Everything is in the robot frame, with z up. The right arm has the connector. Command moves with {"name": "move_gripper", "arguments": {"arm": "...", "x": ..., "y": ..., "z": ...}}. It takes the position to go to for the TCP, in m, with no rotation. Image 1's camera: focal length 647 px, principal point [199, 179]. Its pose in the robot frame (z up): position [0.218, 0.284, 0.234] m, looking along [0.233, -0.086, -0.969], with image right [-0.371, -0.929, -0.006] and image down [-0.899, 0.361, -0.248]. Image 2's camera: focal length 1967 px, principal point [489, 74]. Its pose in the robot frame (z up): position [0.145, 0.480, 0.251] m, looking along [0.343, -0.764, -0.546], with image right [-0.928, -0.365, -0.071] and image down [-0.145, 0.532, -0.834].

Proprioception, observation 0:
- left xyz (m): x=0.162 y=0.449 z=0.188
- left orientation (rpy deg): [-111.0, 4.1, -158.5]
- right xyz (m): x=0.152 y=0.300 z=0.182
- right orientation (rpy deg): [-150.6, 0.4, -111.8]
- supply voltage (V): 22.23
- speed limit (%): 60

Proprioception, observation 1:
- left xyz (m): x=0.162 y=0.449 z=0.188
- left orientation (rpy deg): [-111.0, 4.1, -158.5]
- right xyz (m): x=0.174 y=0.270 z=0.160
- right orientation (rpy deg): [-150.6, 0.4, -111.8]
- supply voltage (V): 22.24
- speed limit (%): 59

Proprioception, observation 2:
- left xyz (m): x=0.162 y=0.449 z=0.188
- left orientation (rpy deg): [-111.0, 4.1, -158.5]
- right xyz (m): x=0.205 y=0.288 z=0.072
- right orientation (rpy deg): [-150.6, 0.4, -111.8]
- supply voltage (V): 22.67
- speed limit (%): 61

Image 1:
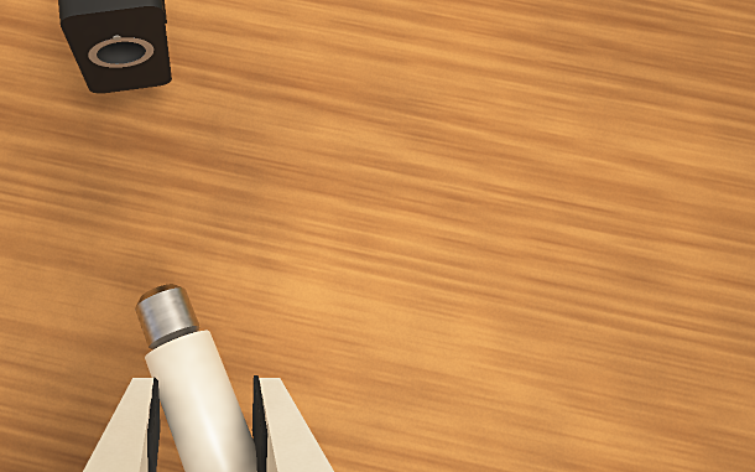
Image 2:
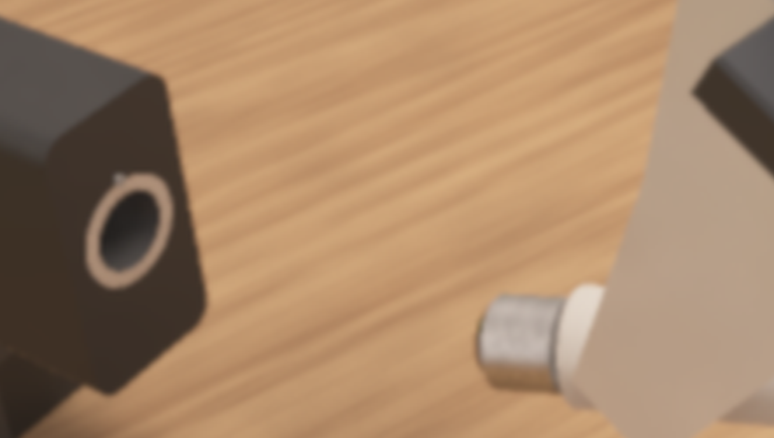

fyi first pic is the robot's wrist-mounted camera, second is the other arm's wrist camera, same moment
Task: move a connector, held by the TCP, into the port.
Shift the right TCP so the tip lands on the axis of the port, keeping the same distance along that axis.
{"name": "move_gripper", "arguments": {"arm": "right", "x": 0.206, "y": 0.290, "z": 0.066}}
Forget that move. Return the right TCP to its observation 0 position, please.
{"name": "move_gripper", "arguments": {"arm": "right", "x": 0.152, "y": 0.300, "z": 0.182}}
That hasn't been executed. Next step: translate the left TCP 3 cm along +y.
{"name": "move_gripper", "arguments": {"arm": "left", "x": 0.162, "y": 0.479, "z": 0.188}}
